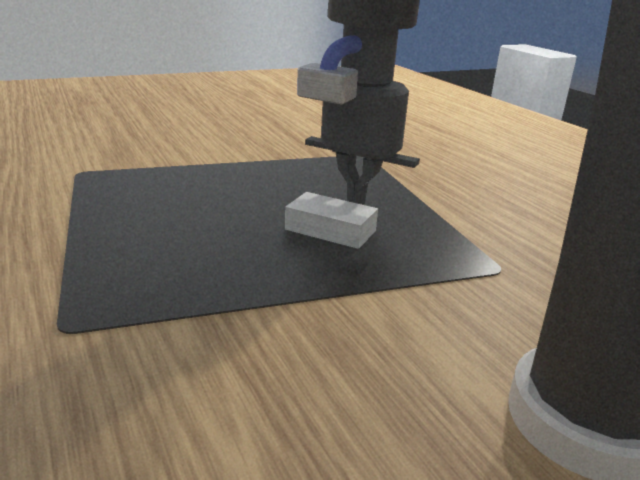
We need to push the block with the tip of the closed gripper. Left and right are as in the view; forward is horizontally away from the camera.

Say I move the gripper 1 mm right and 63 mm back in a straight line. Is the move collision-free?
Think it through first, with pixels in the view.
Path of the gripper's tip: [355, 204] to [361, 233]
Height above the table: 6 mm to 6 mm
After 27 mm, a finger hits the block at [363, 205].
Answer: No.
